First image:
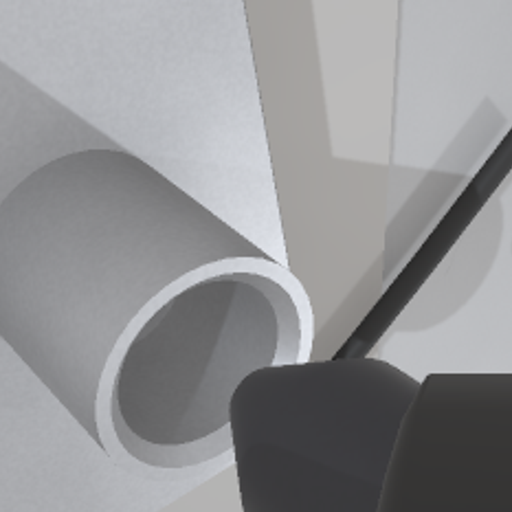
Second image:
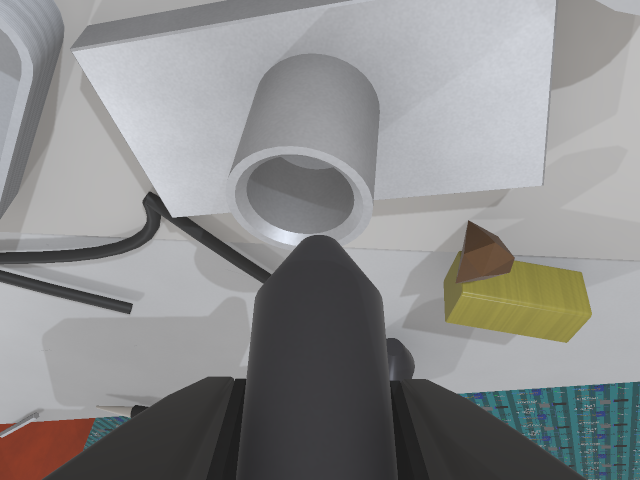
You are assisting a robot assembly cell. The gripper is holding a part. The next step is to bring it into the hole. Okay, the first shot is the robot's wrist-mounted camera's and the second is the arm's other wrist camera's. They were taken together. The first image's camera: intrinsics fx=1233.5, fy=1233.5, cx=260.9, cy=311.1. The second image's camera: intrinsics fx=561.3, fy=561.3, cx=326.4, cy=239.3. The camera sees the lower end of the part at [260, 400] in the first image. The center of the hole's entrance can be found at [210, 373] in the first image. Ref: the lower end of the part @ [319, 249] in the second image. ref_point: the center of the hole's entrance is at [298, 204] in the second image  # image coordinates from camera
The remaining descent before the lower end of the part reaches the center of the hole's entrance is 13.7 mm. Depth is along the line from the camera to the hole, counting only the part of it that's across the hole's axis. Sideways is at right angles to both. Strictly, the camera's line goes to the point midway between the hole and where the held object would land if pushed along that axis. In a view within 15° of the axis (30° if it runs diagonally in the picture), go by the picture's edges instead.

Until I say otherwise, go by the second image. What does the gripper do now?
Tilt the part's back end 6° left and 2° away from the camera, pivoting on its leading end. Shift the part 5 mm left and 3 mm away from the camera. Then slide it straight in.
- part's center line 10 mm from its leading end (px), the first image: [315, 443]
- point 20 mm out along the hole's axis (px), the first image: [311, 466]
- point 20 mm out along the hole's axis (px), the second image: [283, 281]
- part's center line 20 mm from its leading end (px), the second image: [318, 342]
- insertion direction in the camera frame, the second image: [0.10, -0.75, 0.65]
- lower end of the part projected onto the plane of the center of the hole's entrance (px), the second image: [327, 197]
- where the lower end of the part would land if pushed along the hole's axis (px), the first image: [192, 339]
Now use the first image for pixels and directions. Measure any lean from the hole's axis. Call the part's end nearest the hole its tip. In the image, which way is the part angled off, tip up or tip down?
Tip down
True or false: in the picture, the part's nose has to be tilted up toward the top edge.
True
